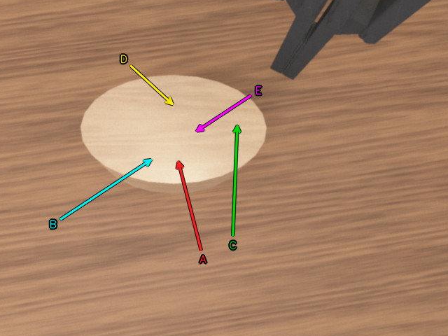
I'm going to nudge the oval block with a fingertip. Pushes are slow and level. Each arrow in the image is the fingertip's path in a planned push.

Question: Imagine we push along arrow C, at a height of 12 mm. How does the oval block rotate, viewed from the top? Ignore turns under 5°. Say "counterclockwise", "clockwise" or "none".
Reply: counterclockwise
